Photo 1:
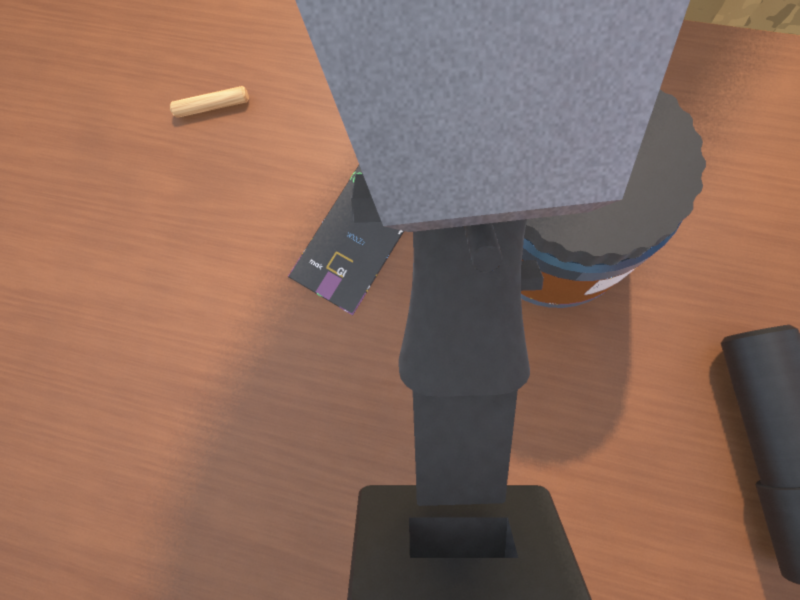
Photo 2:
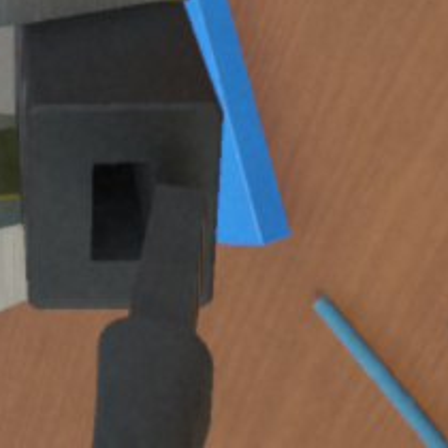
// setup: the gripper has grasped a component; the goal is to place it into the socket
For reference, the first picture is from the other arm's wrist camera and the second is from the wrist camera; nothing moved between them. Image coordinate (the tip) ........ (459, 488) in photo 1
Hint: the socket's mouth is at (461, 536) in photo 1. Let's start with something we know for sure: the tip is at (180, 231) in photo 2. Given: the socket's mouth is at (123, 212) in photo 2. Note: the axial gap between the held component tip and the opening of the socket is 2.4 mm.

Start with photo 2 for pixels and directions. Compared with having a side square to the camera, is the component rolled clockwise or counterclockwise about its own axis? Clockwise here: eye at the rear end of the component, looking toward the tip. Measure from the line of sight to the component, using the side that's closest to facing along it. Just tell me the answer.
counterclockwise
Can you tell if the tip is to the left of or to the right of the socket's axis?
right
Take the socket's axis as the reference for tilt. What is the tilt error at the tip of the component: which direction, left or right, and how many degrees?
Right, 15°
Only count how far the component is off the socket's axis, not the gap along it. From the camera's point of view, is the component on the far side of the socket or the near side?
The far side
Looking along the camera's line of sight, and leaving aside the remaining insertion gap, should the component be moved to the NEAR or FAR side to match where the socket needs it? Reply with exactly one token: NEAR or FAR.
NEAR
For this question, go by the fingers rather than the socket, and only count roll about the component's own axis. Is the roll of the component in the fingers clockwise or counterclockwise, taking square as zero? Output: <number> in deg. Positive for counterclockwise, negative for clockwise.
0
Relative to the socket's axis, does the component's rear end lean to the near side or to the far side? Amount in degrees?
6° to the near side
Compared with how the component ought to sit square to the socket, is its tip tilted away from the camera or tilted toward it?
Away from the camera
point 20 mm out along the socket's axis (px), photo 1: (468, 365)
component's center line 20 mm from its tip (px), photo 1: (463, 352)
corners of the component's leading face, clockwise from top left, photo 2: (158, 183), (206, 191), (201, 277), (154, 269)
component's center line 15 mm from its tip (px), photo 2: (159, 349)
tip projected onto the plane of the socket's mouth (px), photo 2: (175, 213)
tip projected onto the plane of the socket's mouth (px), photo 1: (458, 505)
